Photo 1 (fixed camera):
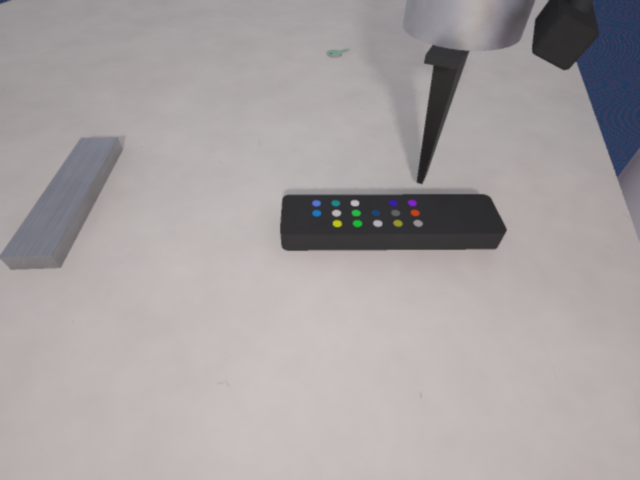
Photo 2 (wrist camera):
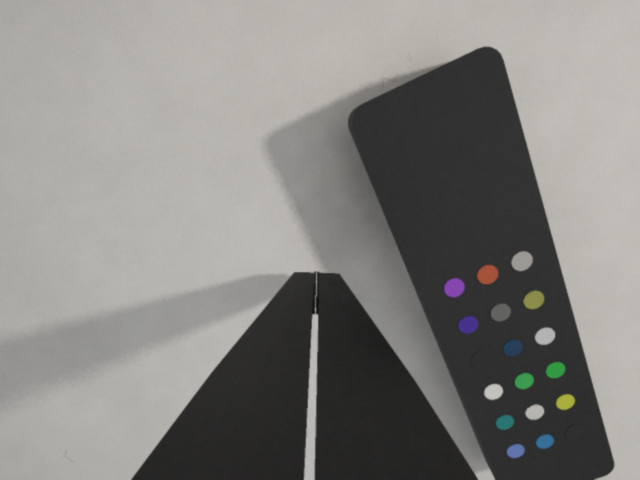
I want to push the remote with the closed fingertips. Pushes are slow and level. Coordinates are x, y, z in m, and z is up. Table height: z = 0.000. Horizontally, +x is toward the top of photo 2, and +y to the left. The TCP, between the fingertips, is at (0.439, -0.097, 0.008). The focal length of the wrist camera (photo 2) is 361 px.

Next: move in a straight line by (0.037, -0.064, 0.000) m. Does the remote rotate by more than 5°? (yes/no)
yes

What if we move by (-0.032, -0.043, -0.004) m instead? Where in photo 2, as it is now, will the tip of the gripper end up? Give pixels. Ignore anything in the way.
(420, 346)

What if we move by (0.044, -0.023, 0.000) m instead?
(384, 157)

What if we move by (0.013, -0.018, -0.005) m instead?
(363, 240)

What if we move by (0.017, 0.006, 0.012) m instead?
(296, 245)

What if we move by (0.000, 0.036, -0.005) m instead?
(224, 272)
